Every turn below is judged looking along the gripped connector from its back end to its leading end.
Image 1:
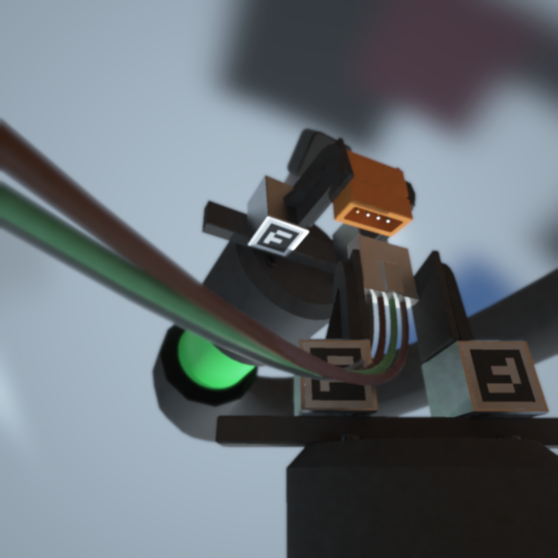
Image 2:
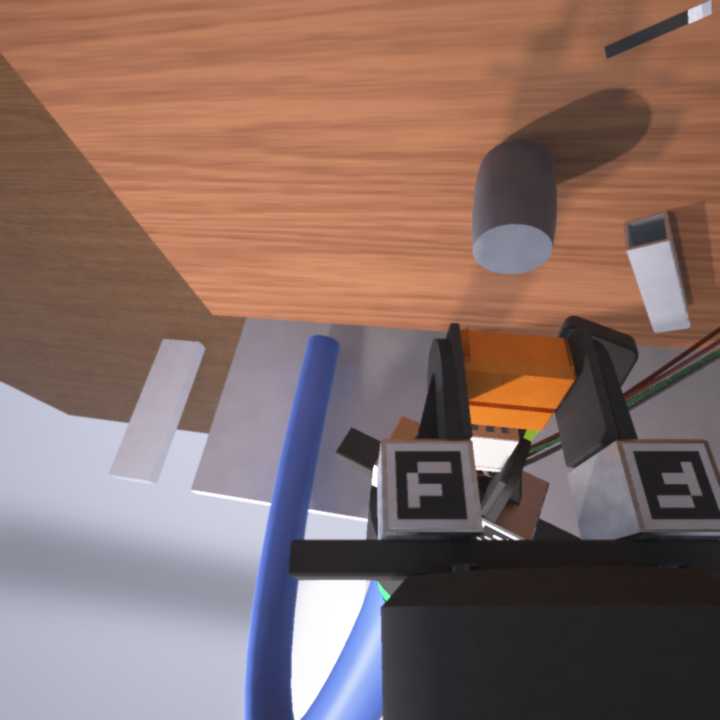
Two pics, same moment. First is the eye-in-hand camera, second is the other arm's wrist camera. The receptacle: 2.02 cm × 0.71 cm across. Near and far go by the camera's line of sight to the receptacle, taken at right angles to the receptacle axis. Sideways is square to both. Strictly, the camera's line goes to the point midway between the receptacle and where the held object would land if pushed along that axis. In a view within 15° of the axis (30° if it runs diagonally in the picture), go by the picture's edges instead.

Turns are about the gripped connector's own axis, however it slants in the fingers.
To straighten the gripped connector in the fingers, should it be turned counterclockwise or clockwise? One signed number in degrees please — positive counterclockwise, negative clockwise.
22.5
